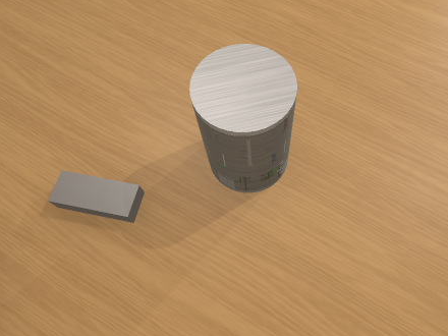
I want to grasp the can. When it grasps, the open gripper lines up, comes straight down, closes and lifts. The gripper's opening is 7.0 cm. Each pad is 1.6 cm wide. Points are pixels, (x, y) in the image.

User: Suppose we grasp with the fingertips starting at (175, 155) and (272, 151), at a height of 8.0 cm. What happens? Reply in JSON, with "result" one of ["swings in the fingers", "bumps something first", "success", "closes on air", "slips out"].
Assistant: {"result": "bumps something first"}
